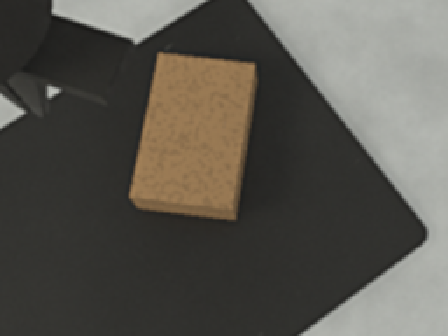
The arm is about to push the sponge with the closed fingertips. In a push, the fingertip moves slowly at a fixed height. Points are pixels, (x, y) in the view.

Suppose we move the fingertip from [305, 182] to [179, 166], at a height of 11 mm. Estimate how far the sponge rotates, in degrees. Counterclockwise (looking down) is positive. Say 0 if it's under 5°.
-37
